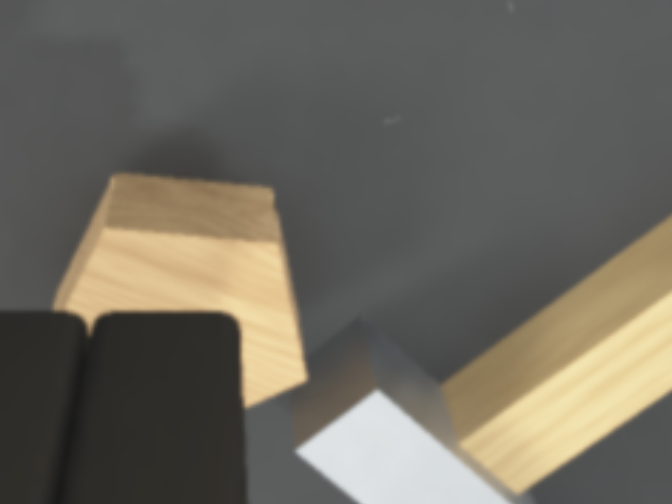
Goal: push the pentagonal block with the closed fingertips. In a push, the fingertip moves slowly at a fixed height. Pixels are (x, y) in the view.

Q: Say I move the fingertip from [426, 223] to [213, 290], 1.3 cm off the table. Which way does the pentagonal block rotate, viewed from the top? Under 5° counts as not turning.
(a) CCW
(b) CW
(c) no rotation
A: c

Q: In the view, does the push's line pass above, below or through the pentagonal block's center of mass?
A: Through it

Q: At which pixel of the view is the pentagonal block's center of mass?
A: [181, 300]

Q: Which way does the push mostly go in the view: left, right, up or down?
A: left
